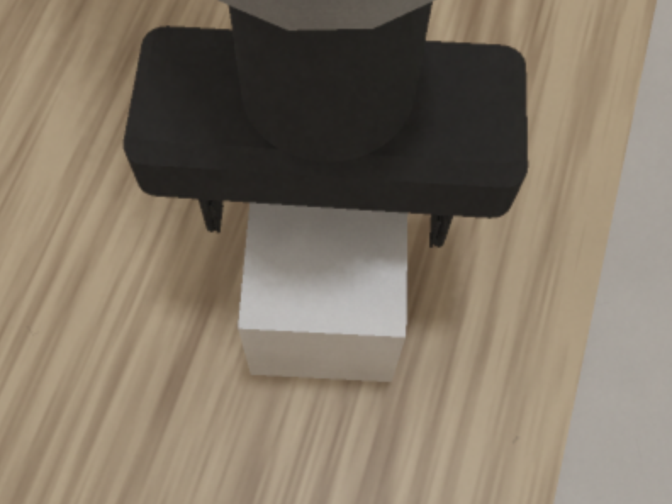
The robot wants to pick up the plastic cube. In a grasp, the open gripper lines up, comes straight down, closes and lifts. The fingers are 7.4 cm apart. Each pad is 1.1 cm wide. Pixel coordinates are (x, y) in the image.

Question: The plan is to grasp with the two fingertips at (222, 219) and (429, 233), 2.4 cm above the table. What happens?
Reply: It's held firmly, and lifts cleanly.
